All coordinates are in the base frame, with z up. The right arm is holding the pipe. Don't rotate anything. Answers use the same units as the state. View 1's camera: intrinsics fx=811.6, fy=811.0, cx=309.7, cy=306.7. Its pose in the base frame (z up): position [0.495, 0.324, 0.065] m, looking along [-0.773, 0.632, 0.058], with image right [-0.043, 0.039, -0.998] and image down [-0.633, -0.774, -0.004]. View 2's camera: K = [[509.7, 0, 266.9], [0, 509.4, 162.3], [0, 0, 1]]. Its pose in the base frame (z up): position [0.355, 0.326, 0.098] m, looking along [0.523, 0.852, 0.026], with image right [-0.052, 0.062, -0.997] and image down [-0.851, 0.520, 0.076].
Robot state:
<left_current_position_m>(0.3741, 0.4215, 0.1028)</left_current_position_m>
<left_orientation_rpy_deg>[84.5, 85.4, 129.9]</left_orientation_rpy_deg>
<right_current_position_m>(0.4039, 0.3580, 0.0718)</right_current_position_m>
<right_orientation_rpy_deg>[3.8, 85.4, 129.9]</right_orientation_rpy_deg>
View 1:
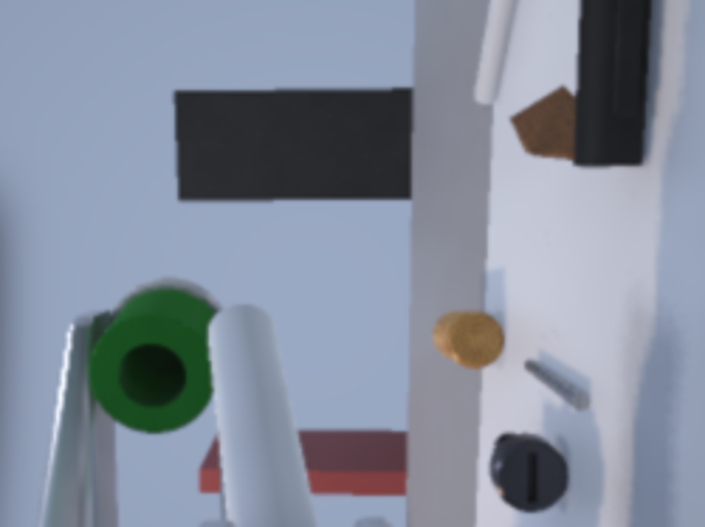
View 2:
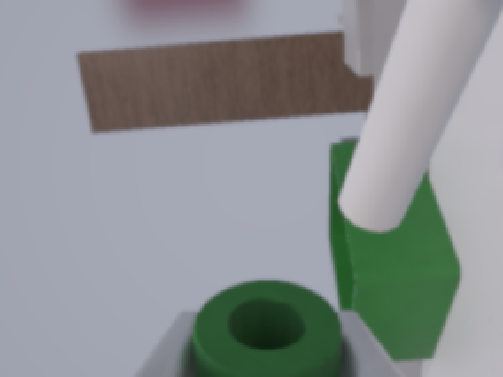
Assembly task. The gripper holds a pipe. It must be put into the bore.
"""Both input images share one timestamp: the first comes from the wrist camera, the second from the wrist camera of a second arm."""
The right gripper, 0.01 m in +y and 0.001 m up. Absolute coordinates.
(0.4039, 0.3680, 0.0728)
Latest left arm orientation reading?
[84.5, 85.4, 129.9]
